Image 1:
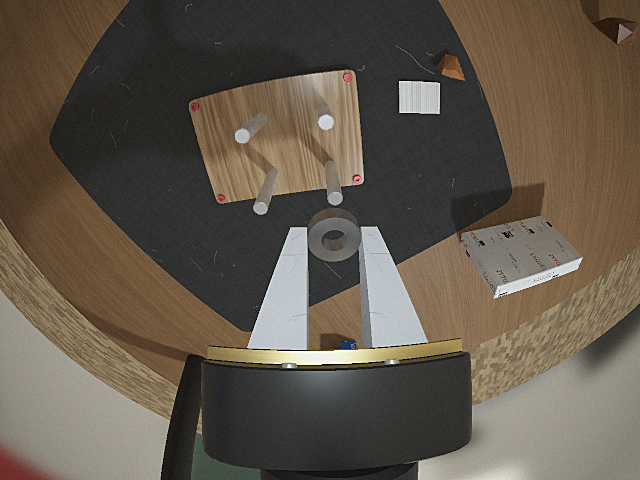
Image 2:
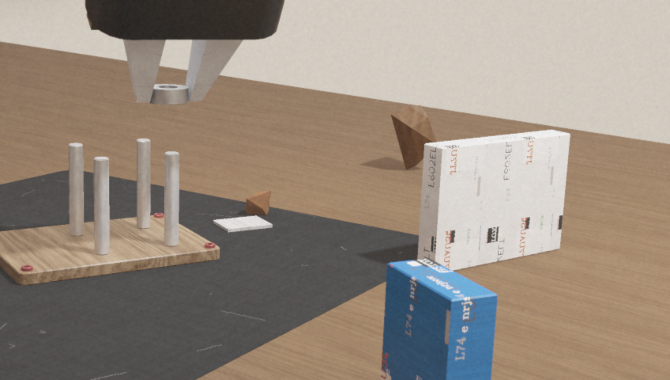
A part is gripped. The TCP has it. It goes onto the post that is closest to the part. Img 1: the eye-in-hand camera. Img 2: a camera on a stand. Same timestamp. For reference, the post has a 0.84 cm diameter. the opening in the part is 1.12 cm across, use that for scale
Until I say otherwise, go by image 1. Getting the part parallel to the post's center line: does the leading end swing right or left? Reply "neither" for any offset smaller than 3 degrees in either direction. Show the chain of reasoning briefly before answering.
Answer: Leading end at (333, 229)
10 mm back along its center line: (334, 242)
If it were straight, that would be at (334, 242)
The difference has a component of 0.0 px left
At about 2.35 px/mm, that's 0.0 / 2.35 = 0.0 mm
Its tail end leans asin(0.0 / 10) = 0° that way
Answer: neither
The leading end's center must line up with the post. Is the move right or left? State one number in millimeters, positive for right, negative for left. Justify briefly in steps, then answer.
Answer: Leading end at (333, 229), post at (335, 199)
Gap along the axis ≈ 29.7 mm
Pushed straight on, it lands at (330, 200)
Its miss has a component of 5.1 px left
Scale that way ≈ 1.82 px/mm
Offset = 5.1 / 1.82 = 2.8 mm
Answer: +2.8
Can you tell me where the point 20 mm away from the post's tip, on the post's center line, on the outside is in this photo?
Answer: (337, 217)
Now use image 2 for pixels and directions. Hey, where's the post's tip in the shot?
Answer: (171, 152)
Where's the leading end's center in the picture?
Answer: (168, 102)
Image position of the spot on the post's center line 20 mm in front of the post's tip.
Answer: (172, 118)
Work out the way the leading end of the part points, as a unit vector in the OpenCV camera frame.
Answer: [-0.04, 0.97, 0.23]
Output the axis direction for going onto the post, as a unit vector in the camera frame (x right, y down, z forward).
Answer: [-0.04, 0.97, 0.23]
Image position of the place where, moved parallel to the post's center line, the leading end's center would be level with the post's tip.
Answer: (167, 153)
